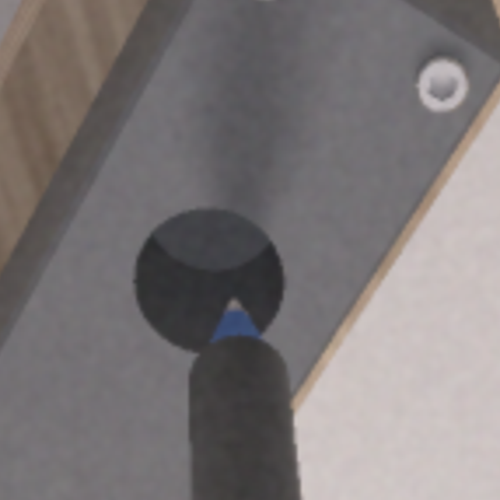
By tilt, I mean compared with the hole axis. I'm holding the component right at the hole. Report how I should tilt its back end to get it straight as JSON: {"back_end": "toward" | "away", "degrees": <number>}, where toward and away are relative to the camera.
{"back_end": "toward", "degrees": 2}

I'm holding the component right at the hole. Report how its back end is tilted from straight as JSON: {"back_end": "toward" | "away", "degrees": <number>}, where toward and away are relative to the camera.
{"back_end": "away", "degrees": 2}

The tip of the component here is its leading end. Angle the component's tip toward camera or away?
away

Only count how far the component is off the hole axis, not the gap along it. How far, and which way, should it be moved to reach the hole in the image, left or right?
2.9 mm left

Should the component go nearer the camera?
Yes

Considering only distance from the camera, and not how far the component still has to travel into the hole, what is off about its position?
It is too far from the camera

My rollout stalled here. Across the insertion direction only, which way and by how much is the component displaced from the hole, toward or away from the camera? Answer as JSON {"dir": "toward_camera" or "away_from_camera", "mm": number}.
{"dir": "away_from_camera", "mm": 1.9}

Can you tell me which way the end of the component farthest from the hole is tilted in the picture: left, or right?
Right

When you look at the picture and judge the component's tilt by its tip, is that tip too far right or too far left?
The tip is too far left.

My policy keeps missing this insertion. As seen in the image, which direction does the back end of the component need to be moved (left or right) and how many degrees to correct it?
Left, 2 degrees
